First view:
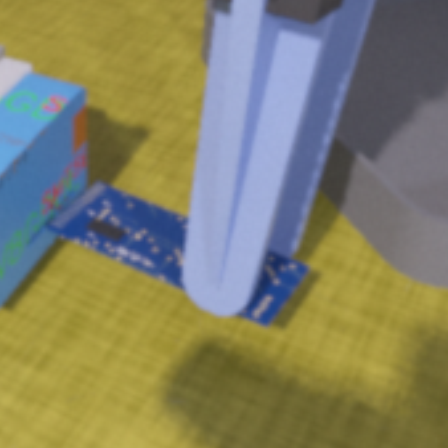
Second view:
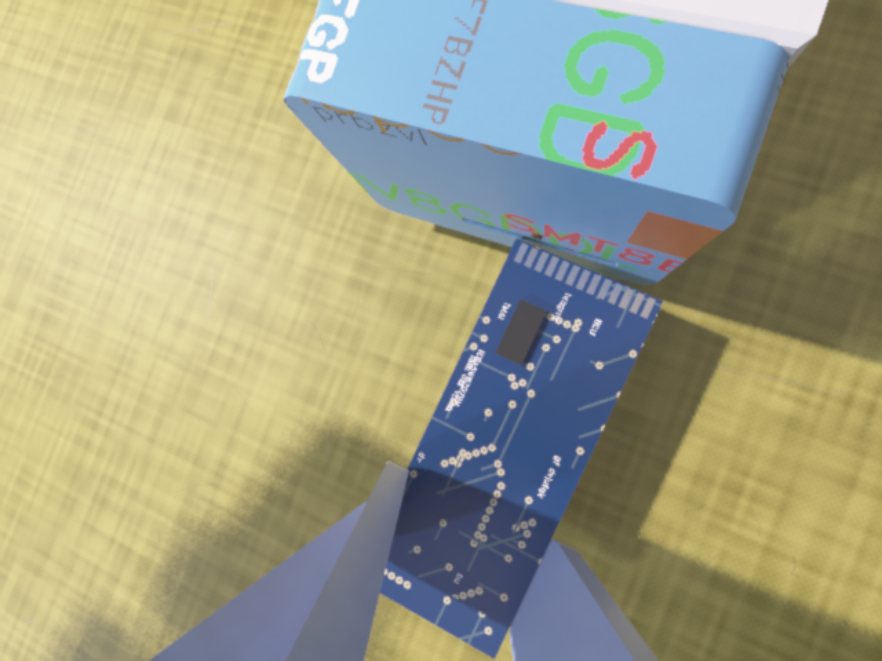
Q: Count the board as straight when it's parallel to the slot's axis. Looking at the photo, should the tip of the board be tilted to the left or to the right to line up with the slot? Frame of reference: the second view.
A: To the left.
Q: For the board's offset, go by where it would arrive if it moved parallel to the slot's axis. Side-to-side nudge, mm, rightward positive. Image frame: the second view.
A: -10 mm
